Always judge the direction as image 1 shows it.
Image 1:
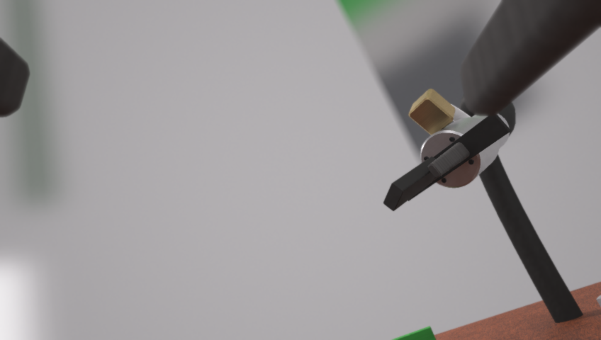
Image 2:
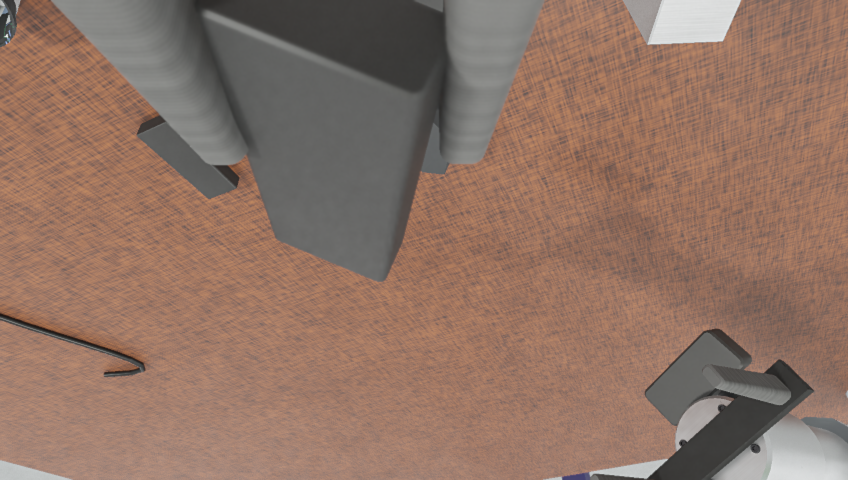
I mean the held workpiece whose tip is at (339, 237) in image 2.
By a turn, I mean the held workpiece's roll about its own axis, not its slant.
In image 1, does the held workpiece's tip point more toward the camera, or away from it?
Toward
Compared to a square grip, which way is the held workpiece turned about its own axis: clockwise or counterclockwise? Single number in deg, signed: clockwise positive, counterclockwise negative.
-21.6
